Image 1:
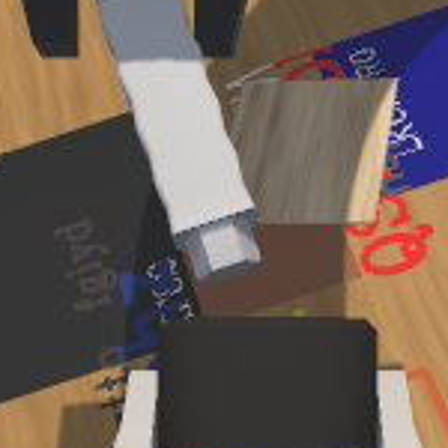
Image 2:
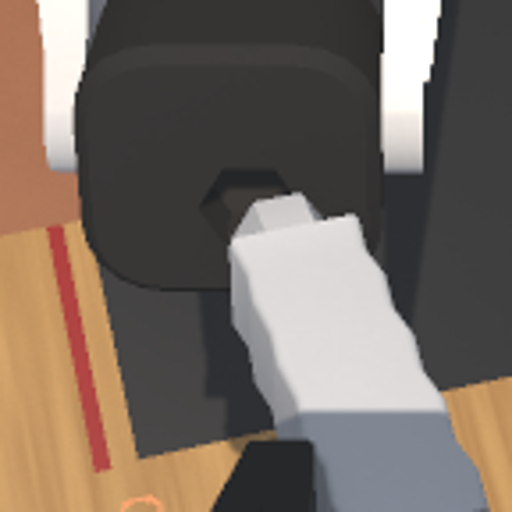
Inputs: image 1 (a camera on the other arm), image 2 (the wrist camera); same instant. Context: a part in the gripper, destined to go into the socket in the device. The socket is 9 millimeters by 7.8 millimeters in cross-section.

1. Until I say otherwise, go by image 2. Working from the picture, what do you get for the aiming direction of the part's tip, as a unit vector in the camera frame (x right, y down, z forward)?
[-0.32, -0.51, 0.80]

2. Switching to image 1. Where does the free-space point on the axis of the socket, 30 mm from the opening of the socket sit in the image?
(253, 82)

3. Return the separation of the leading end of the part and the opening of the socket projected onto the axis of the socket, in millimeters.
6.3

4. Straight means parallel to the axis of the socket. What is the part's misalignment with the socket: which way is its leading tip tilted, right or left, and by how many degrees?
Right, 19 degrees

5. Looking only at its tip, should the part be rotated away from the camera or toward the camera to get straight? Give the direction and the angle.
Away from the camera, 8°

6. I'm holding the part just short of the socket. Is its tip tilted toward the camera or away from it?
Toward the camera.

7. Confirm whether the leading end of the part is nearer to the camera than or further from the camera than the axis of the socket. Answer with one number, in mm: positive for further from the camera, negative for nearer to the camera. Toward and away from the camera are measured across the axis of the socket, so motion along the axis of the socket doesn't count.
-1.9

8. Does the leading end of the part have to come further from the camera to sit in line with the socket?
Yes

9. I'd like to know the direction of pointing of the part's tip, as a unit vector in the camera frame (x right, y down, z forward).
[0.32, 0.94, -0.14]

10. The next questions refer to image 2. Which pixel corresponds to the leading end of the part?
(277, 229)

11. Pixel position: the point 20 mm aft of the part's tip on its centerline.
(347, 395)

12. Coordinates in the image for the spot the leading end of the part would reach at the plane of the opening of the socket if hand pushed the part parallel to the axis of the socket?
(282, 189)

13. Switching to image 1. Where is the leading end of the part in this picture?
(230, 271)

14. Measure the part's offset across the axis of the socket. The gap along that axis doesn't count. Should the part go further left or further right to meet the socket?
right

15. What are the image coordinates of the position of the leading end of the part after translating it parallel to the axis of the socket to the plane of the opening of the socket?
(229, 322)

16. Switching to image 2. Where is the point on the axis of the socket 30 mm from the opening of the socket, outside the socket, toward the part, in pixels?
(218, 431)

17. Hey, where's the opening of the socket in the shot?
(250, 208)

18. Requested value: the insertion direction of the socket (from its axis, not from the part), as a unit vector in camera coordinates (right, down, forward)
[0.00, -0.43, 0.90]

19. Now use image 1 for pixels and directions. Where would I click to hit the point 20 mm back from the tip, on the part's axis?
(179, 122)

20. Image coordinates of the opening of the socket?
(253, 323)

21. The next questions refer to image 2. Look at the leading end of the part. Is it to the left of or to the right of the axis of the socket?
Right

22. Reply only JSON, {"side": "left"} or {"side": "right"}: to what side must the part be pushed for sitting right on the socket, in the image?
{"side": "left"}

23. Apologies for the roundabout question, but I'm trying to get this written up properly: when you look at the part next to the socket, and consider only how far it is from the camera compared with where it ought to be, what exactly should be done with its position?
Move it farther from the camera

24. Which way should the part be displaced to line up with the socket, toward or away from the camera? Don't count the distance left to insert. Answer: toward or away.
away
